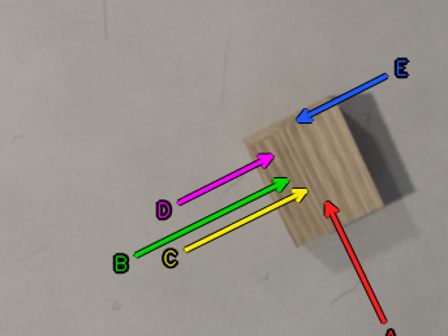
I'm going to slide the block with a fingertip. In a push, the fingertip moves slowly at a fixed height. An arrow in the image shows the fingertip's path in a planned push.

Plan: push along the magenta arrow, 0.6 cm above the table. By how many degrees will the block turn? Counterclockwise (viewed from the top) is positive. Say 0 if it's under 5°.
-26
